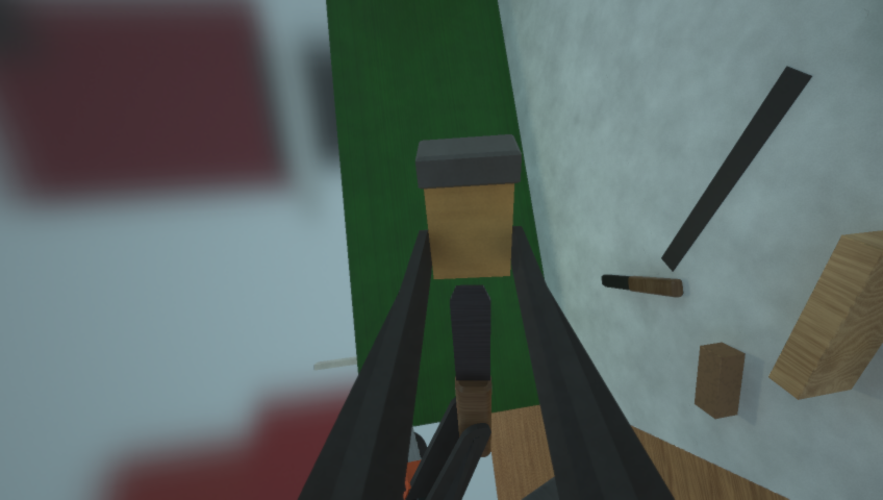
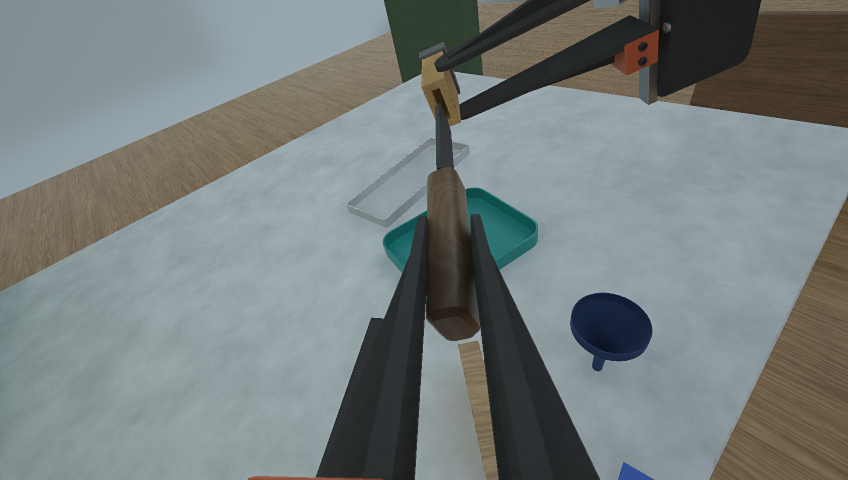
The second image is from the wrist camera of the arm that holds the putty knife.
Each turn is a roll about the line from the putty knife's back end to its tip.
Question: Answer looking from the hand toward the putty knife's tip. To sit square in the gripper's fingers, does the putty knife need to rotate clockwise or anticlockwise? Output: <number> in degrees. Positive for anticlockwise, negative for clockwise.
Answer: -21
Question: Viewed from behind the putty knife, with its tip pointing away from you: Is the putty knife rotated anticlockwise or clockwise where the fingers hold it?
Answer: Anticlockwise
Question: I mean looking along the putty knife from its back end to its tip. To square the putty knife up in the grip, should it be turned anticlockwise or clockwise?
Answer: Clockwise
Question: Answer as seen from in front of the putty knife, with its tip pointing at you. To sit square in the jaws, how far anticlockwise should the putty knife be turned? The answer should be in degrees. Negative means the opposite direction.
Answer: 21
